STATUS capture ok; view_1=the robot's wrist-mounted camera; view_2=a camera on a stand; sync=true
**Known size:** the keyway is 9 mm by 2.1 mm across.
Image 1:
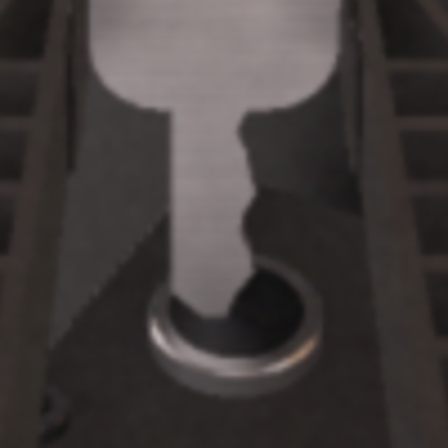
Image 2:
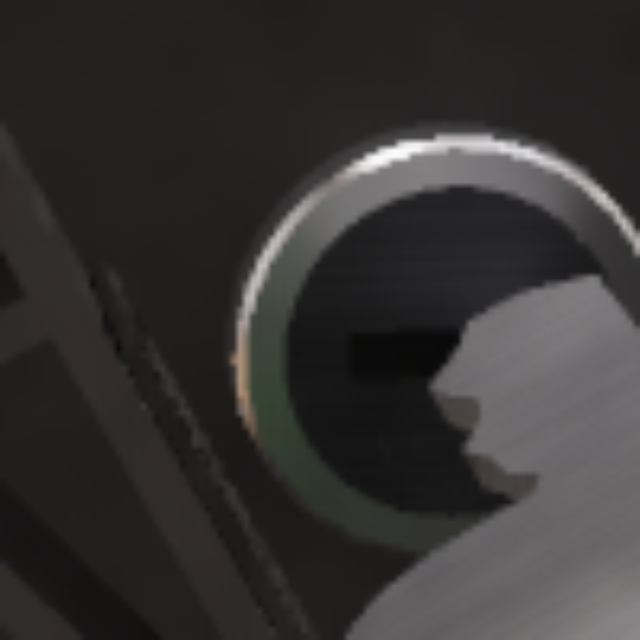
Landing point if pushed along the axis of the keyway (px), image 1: (213, 310)
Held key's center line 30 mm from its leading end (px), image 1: (214, 67)
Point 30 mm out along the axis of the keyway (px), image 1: (237, 65)
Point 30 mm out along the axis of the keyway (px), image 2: (584, 559)
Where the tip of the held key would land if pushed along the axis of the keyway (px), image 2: (503, 323)
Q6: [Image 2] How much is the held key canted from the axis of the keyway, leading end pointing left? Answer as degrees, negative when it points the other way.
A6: -1
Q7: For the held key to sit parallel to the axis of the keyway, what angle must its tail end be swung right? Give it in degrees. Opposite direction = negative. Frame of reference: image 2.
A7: +1
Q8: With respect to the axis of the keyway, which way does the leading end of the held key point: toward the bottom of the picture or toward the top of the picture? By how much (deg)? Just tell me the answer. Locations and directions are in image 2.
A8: Down, 1°
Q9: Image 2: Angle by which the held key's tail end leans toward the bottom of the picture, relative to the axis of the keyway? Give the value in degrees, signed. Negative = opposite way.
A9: -1
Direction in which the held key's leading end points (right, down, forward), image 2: [-0.14, -0.22, 0.96]
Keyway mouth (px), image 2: (453, 352)
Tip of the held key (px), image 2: (504, 324)
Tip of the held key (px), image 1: (213, 308)
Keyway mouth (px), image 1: (236, 309)
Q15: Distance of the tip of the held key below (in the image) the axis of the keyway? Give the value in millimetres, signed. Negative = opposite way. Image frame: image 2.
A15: -1.2
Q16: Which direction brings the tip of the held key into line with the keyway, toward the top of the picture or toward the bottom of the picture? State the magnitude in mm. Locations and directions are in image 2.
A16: Down, 1.2 mm
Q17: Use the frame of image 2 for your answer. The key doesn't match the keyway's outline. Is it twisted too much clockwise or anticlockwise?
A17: anticlockwise
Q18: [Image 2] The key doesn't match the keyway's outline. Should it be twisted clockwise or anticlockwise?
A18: clockwise
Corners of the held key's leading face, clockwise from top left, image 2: (468, 321), (521, 292), (540, 327), (487, 356)
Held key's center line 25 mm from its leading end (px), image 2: (610, 481)
